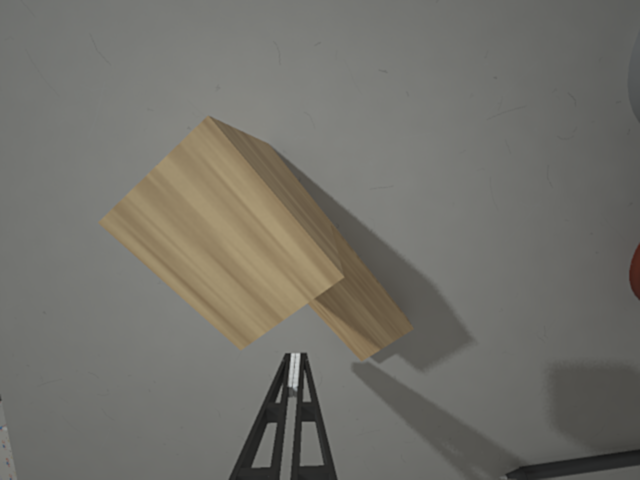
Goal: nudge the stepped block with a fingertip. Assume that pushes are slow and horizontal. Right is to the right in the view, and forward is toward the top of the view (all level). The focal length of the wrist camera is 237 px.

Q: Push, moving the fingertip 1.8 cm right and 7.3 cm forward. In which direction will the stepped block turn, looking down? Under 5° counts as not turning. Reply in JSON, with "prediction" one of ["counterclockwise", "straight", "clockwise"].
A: {"prediction": "counterclockwise"}

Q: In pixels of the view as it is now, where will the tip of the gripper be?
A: (342, 192)

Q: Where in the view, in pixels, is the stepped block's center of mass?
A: (283, 241)

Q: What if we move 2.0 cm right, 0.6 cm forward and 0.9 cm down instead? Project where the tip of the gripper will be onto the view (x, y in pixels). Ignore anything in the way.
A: (339, 332)

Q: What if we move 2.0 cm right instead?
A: (342, 357)

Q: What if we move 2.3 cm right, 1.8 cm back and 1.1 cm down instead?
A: (343, 369)

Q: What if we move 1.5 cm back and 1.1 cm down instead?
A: (298, 366)

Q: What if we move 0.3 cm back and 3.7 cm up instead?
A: (287, 461)
